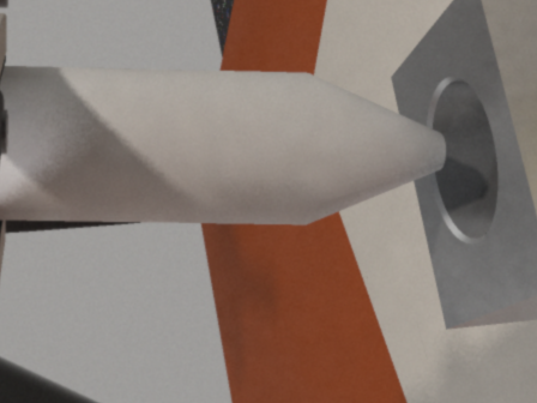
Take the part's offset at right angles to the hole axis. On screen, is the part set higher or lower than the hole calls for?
higher

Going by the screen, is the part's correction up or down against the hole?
The correction is down on the screen.

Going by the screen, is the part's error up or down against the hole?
The error is up on the screen.

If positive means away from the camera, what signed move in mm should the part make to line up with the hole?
-1 mm

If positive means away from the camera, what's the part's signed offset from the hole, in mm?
+1 mm

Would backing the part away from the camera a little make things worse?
Yes

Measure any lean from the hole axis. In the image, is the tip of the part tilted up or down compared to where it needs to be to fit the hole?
down

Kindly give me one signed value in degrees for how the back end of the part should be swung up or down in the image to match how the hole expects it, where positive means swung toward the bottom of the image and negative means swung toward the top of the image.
+6.4°

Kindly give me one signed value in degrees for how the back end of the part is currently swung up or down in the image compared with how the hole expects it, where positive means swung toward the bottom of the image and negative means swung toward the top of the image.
-6.4°
